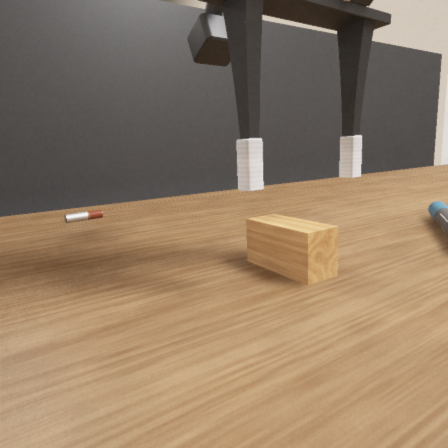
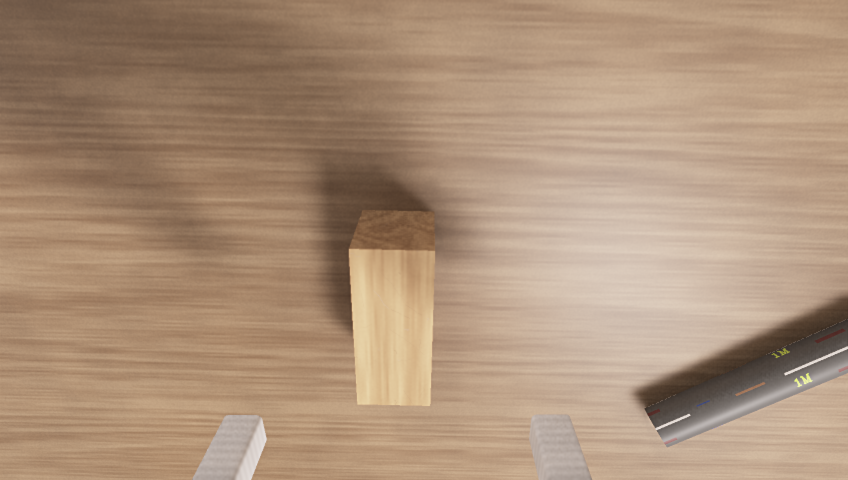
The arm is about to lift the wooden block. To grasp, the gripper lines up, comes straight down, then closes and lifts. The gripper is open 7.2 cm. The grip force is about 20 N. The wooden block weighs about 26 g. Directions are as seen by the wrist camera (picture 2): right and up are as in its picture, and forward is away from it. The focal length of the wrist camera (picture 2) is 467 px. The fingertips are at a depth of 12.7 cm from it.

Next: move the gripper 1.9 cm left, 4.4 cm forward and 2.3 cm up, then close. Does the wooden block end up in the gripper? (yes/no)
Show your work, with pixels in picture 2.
Open fingertips: [254, 316] and [450, 314]
Their height above the table: 0.6 cm
Way in: clear.
The fingers overlap it by 2.4 cm from their tips.
Width at the pads: 2.6 cm
Once gripped, the pads press on it about 10° from head-on.
Weight: about 26 g
Center of mass: [396, 307], 0.9 cm horizontally from the middle of where it's gripped
The pads can hold that.
Answer: yes

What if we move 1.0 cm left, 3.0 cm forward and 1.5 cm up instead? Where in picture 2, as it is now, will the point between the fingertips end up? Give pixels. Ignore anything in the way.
[372, 347]

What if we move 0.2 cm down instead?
[396, 435]

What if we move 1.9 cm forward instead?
[400, 403]

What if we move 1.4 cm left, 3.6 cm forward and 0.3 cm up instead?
[361, 375]

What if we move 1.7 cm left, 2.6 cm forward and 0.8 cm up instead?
[349, 370]

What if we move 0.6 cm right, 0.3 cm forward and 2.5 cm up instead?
[420, 332]
